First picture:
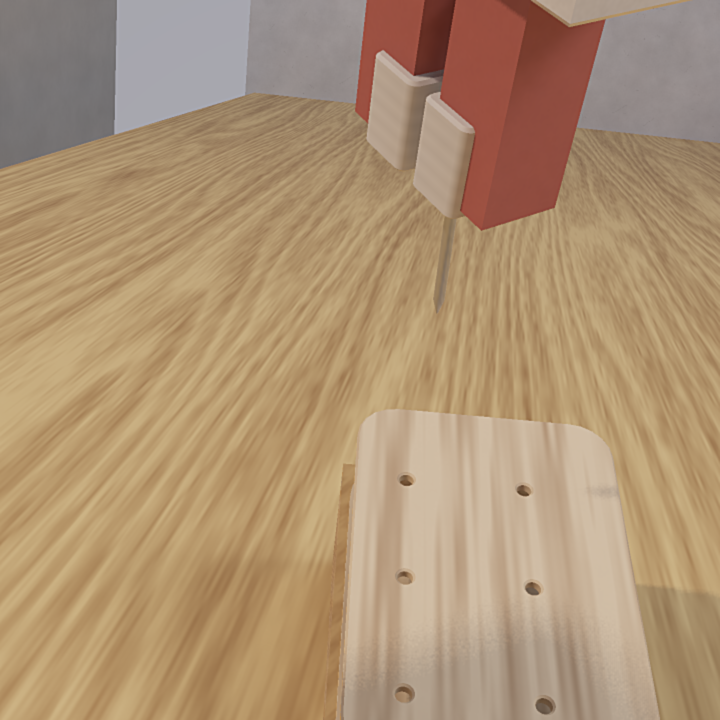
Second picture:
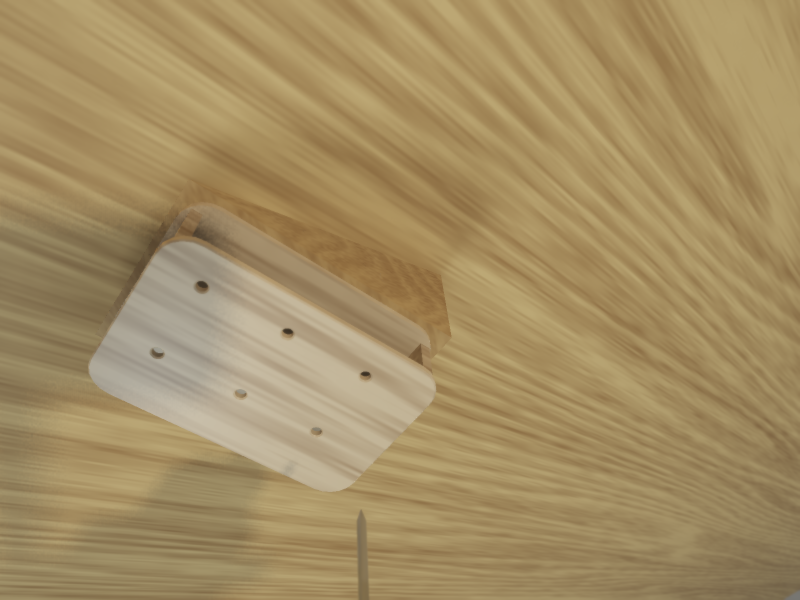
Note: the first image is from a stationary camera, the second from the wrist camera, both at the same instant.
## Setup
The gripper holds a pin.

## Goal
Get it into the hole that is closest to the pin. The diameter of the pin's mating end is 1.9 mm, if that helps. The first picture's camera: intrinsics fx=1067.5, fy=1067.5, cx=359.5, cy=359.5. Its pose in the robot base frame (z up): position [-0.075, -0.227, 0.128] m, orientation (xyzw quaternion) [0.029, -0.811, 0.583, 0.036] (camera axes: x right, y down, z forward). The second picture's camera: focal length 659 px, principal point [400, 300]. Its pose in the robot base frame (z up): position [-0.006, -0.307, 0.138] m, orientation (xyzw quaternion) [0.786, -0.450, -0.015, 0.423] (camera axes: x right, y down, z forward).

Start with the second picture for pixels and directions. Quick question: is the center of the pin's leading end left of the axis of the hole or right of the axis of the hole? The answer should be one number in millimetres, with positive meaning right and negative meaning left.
-1
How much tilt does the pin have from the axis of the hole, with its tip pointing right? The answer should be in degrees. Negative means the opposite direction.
-2
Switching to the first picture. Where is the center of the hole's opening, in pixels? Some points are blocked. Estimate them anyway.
[406, 479]
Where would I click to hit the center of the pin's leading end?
[436, 313]
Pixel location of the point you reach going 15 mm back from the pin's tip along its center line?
[447, 236]
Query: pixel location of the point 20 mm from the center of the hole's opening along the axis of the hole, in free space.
[419, 404]
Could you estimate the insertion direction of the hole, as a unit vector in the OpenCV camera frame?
[-0.08, 0.74, 0.67]
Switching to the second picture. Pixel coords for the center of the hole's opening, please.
[365, 376]
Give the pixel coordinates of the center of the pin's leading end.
[361, 509]
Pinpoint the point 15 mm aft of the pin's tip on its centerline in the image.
[363, 577]
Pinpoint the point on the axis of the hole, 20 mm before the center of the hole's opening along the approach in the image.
[364, 432]
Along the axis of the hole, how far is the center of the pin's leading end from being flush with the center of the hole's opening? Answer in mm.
42 mm
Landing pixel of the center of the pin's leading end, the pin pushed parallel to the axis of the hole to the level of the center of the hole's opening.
[363, 376]
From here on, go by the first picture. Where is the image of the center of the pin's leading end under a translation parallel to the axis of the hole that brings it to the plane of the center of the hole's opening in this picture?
[407, 481]
